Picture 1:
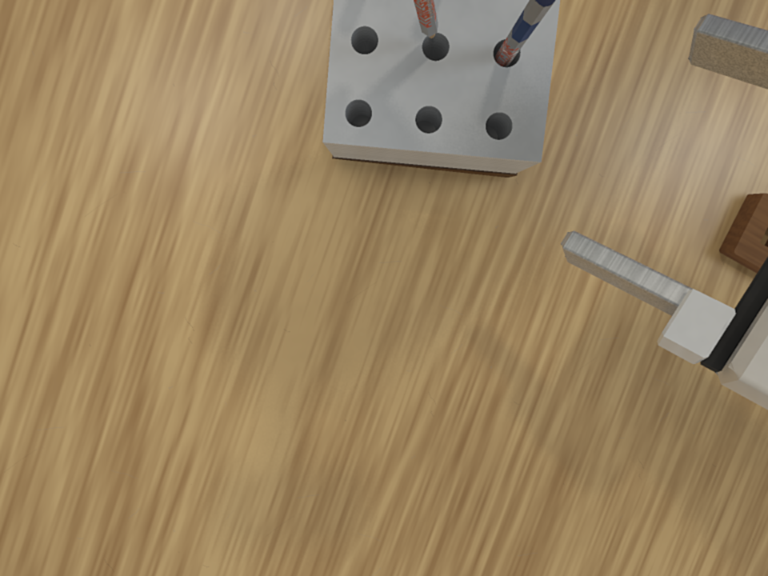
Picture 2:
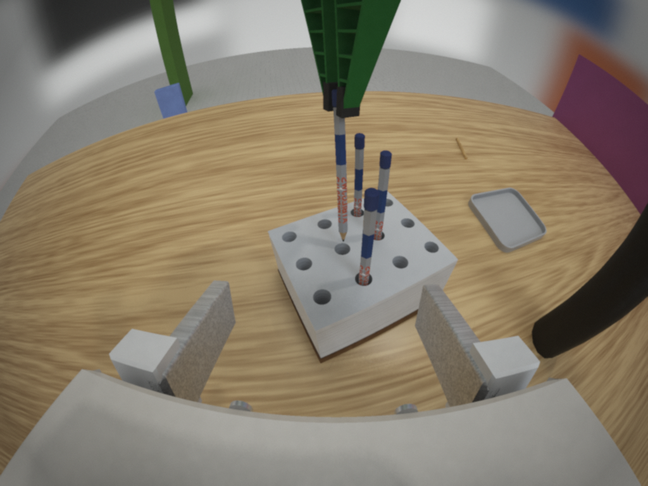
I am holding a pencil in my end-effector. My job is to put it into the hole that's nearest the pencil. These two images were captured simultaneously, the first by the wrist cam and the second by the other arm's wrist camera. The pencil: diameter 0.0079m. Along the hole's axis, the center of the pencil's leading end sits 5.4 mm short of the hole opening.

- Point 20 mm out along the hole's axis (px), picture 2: (342, 230)
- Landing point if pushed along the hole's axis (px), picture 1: (431, 41)
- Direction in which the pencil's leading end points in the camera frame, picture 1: [0.18, -0.01, 0.98]

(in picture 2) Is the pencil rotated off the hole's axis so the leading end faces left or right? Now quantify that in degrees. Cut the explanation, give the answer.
1° right

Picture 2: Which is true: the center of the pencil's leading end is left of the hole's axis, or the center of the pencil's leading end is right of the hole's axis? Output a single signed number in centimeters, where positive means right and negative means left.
0.08
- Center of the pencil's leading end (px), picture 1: (432, 38)
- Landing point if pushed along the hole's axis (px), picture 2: (343, 246)
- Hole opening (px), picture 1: (435, 46)
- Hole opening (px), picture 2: (342, 248)
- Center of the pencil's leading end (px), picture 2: (343, 241)

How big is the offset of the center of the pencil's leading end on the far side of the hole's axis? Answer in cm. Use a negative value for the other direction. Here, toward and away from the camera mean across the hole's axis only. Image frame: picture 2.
0.30

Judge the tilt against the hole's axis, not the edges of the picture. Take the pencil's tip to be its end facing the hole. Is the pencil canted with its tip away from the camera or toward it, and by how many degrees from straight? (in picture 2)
Tip toward the camera, 11°

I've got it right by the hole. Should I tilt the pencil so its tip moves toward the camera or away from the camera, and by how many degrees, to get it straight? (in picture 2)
Tip away from the camera, 11°
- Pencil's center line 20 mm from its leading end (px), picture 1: (427, 18)

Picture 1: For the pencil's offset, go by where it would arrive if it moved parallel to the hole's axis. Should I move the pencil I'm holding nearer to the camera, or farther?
I should move it nearer.

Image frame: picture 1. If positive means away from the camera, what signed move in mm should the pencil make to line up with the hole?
-1.7 mm
